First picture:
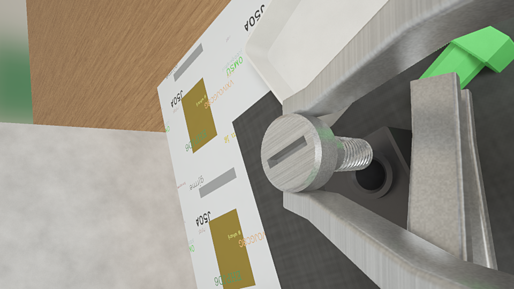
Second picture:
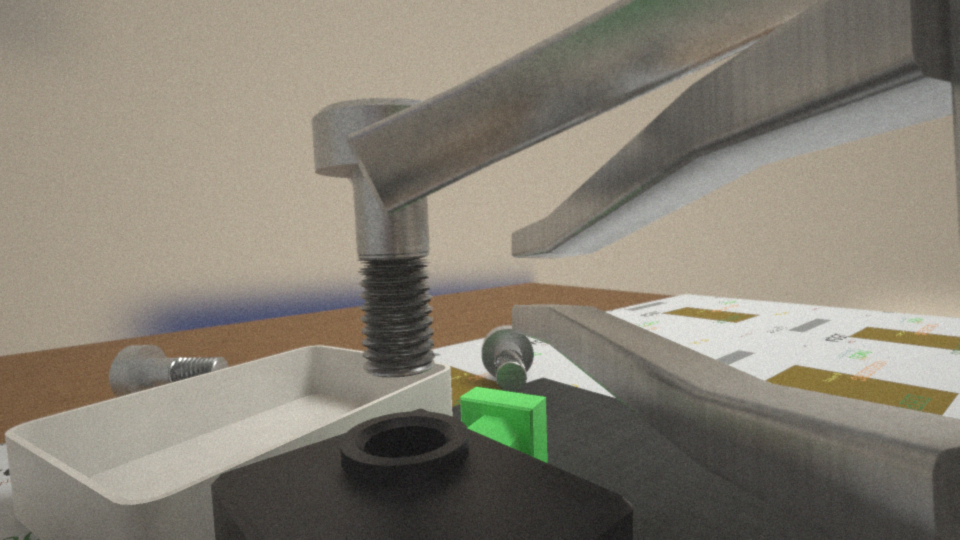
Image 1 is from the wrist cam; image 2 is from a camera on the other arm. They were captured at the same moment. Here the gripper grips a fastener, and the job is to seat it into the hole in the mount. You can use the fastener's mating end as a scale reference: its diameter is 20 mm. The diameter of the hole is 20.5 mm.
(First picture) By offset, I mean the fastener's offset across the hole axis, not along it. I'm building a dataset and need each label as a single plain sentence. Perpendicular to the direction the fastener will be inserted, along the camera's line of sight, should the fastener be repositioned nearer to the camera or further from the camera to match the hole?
It should be repositioned further from the camera.
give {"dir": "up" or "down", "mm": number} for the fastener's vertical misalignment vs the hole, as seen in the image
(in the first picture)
{"dir": "up", "mm": 12.9}
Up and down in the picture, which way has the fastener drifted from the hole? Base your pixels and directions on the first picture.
Up
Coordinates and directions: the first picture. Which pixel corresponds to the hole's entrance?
(368, 174)
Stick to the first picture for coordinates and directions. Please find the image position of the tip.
(358, 154)
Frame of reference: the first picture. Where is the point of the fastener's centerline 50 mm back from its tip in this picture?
(309, 153)
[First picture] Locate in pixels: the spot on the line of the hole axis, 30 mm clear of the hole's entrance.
(343, 176)
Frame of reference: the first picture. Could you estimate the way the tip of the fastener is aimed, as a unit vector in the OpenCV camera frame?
[0.72, 0.03, 0.69]
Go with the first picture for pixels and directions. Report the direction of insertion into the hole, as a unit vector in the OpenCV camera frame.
[0.72, 0.03, 0.69]
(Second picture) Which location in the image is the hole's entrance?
(405, 434)
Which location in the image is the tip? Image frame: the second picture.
(399, 367)
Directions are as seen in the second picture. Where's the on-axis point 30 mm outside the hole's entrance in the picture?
(399, 316)
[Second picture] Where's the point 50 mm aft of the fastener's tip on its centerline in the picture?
(390, 183)
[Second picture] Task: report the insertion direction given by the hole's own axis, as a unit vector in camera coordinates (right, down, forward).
[0.04, 1.00, 0.08]
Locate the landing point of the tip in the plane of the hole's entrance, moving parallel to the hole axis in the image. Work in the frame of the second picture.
(402, 415)
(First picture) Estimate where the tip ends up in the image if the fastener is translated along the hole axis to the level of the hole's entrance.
(369, 154)
